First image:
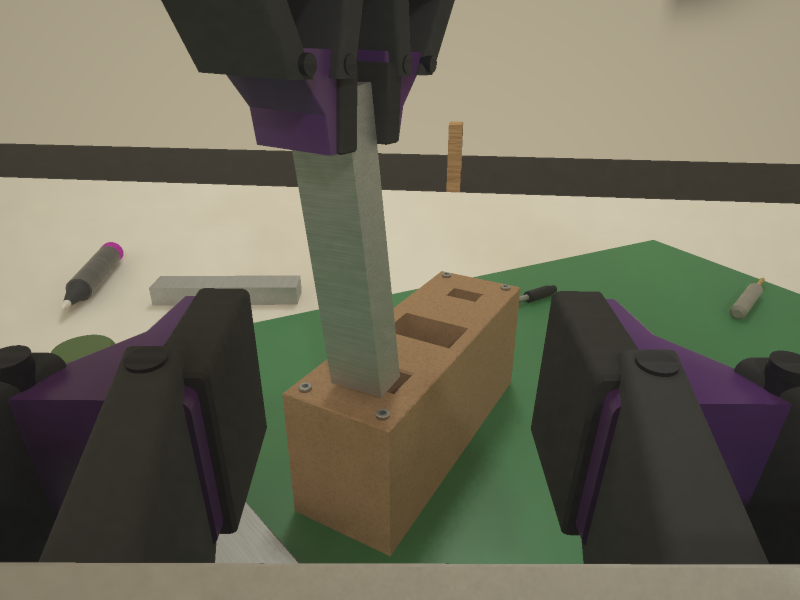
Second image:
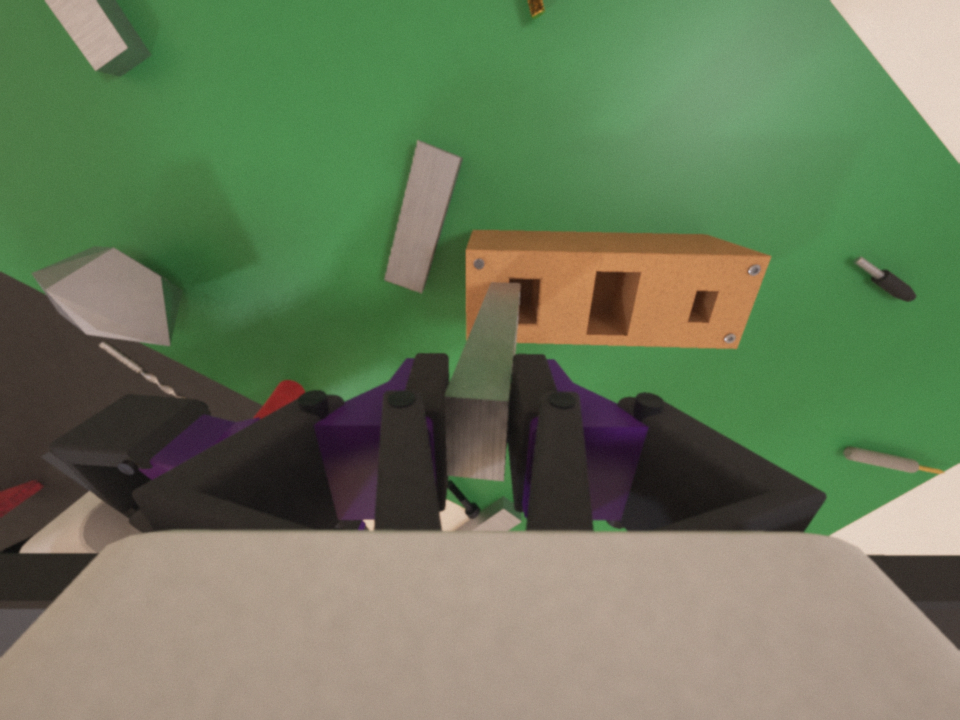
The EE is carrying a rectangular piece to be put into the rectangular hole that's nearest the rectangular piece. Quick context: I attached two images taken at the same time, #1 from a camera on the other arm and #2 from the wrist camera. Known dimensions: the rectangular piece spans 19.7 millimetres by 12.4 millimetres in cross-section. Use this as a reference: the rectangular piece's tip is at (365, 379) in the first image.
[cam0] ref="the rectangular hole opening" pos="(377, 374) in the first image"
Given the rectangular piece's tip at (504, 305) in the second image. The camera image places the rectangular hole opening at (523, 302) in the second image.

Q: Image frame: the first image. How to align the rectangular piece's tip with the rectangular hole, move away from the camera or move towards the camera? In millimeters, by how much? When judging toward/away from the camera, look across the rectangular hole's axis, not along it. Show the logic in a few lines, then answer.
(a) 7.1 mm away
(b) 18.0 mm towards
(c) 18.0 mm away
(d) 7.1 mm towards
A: The first image: leading end at (365, 379), rectangular hole at (377, 374)
The second image: leading end at (504, 305), rectangular hole at (523, 302)
Let g be the gap along the axis, d the offset away from the first image's camera, and s the offset to the right in the first image
s ≈ -3.9 mm
In the first image it looks -1.6 mm out along the axis: 0.84 g + 0.54 d + 0.01 s = -1.6
In the second image it looks -8.0 mm across the axis (right is positive): 0.95 d + 0.31 s = -8.0
Solving: g = 2.7 mm, d = -7.1 mm
=> a
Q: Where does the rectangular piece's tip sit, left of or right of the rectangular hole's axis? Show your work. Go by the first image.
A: Leading end at (365, 379), rectangular hole at (377, 374)
Gap along the axis ≈ 2.7 mm
Pushed straight in, it lands at (366, 386)
Its miss has a component of 11.3 px left
Scale that way ≈ 2.89 px/mm
Offset = 11.3 / 2.89 = 3.9 mm
=> Left
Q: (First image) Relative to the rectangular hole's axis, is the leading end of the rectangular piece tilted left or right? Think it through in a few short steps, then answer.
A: Leading end at (365, 379)
50 mm back along its center line: (347, 243)
If it were straight, that would be at (361, 239)
The difference has a component of 14.0 px left
At about 3.35 px/mm, that's 14.0 / 3.35 = 4.2 mm
Its rear end leans asin(4.2 / 50) = 5° that way, so its leading end points right
=> Right
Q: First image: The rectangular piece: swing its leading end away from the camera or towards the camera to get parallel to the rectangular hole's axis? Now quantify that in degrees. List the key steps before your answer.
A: Leading end at (365, 379)
50 mm back along its center line: (347, 243)
If it were straight, that would be at (361, 239)
The difference has a component of 2.7 px towards the camera
At about 1.12 px/mm, that's 2.7 / 1.12 = 2.4 mm
Its rear end leans asin(2.4 / 50) = 3° that way, so its leading end points away from the camera
=> Towards, 3 degrees
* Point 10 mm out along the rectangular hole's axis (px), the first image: (376, 350)
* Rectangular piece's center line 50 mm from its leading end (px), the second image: (494, 352)
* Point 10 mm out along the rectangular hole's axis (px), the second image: (524, 310)
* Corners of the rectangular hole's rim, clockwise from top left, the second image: (509, 278), (540, 279), (536, 324), (507, 324)
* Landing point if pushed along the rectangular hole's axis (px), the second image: (504, 303)
